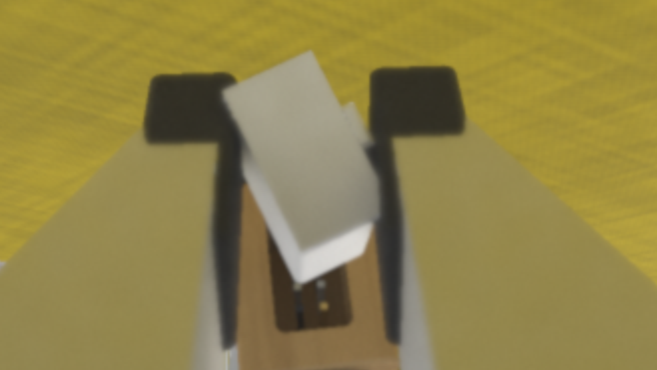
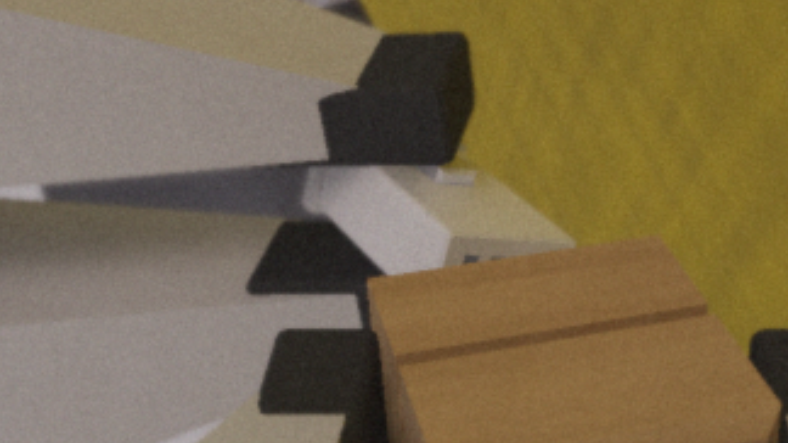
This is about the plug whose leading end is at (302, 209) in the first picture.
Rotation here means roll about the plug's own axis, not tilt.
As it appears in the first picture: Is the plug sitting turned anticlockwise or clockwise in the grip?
anticlockwise
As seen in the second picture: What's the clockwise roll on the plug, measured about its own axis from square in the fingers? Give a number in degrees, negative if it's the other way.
24
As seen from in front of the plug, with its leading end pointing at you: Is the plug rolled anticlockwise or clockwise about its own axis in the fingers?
clockwise
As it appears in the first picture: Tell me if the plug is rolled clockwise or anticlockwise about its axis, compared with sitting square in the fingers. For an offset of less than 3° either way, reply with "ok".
anticlockwise
